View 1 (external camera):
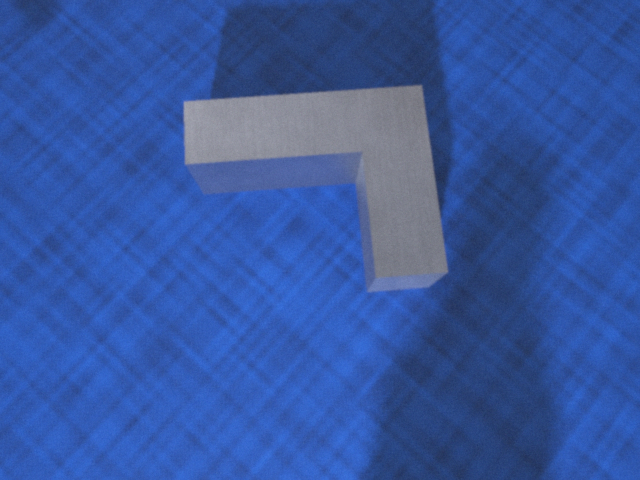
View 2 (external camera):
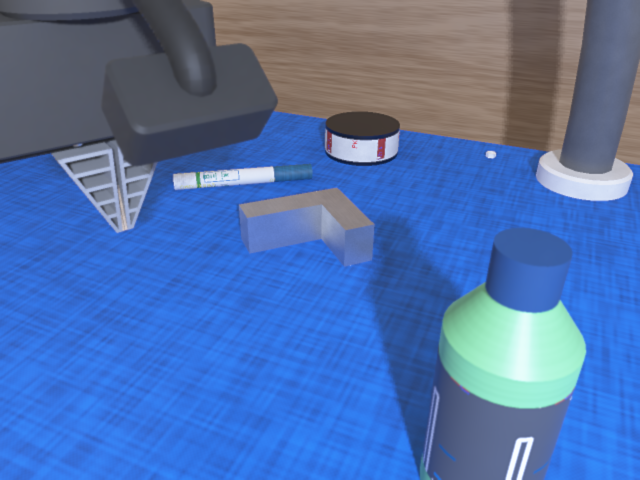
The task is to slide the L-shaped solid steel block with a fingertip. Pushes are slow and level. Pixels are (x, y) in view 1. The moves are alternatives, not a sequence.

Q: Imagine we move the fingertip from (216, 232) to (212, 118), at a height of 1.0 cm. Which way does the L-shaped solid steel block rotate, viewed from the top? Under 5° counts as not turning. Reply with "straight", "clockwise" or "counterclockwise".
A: clockwise

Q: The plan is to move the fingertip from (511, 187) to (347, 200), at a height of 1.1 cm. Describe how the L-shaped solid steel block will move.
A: It slides, and turns clockwise by about 5° (seen from above).

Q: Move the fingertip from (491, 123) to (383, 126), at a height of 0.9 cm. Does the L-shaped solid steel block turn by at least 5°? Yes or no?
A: Yes

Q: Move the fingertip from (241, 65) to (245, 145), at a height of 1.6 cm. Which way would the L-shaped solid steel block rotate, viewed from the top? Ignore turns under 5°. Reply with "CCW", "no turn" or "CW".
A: CCW

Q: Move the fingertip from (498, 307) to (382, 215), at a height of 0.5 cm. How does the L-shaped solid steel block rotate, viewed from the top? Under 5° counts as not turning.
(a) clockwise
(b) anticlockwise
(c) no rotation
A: a

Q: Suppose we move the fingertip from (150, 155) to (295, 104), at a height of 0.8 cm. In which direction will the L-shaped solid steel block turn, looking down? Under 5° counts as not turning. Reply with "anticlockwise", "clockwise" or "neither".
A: clockwise

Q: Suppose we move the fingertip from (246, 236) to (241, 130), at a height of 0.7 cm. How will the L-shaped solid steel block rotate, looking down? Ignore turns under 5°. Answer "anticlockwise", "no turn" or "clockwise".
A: clockwise

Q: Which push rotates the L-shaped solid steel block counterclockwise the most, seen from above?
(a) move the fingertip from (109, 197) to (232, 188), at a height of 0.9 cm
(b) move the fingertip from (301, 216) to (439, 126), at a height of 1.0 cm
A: (b)
